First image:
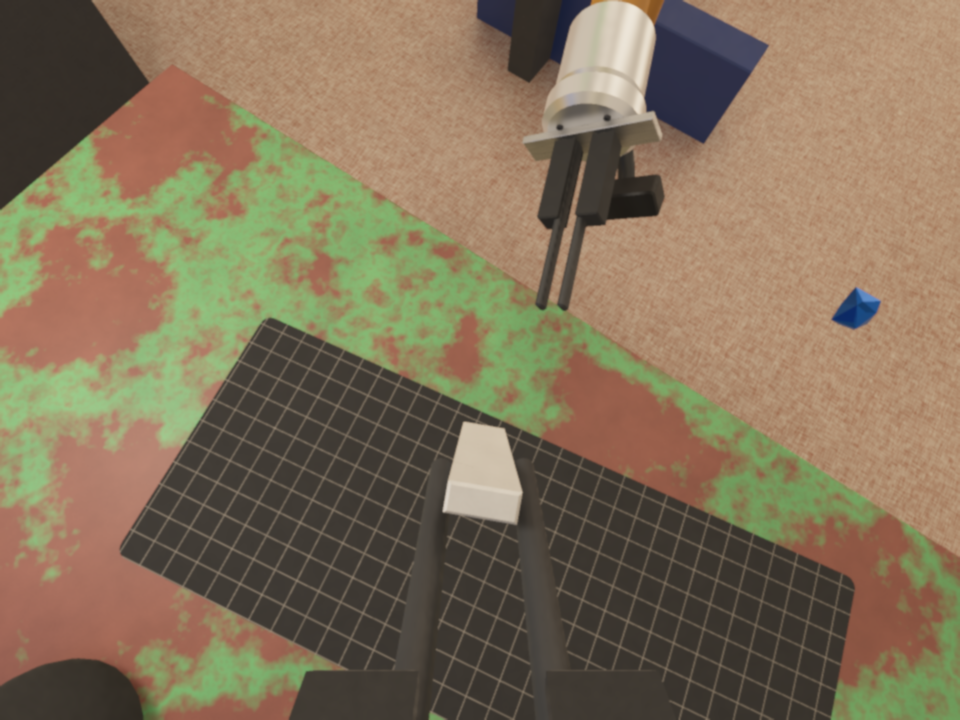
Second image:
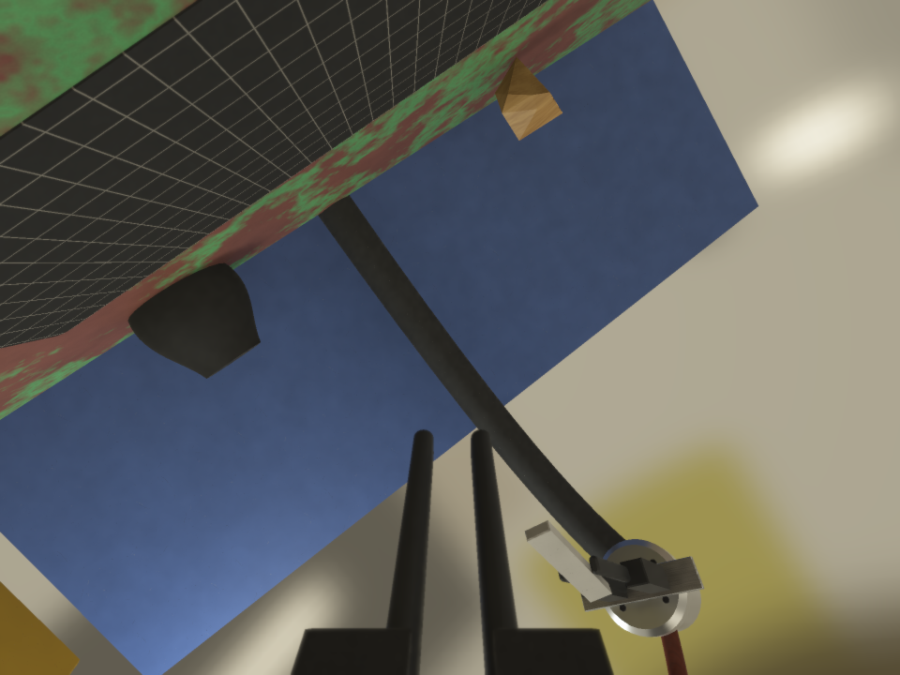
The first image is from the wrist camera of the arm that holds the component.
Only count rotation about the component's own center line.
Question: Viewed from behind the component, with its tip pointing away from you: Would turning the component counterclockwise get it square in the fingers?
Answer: yes
